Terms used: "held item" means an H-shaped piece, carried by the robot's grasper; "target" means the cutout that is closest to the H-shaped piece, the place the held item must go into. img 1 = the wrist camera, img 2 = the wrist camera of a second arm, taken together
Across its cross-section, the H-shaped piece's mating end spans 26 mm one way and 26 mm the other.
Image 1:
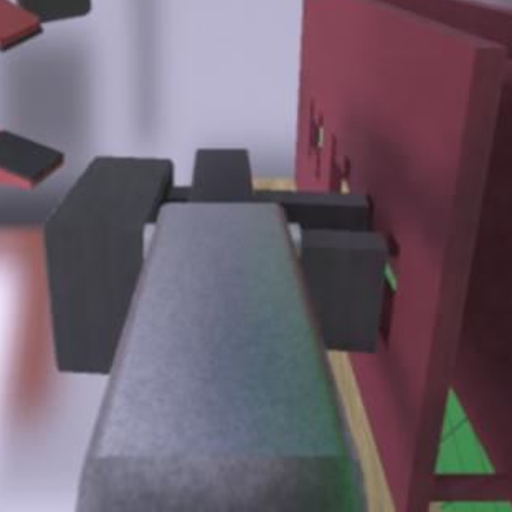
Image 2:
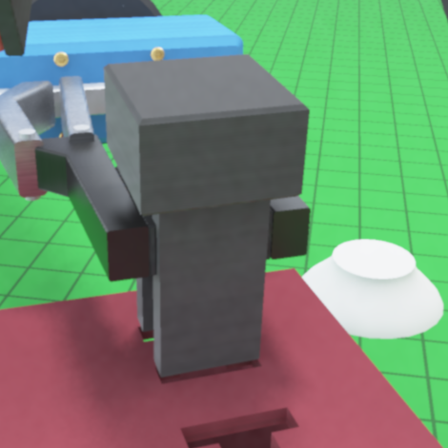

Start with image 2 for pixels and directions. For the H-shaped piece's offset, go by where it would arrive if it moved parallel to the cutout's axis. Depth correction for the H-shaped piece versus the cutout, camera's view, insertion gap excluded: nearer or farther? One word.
nearer
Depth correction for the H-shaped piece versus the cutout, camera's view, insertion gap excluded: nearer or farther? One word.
nearer
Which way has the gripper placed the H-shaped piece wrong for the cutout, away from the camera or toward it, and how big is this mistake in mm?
Away from the camera, 1.0 mm.
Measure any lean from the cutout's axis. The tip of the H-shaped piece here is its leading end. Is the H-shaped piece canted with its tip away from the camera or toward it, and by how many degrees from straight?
Tip away from the camera, 3.6°
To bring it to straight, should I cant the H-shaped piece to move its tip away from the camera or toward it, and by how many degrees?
Tip toward the camera, 3.6°
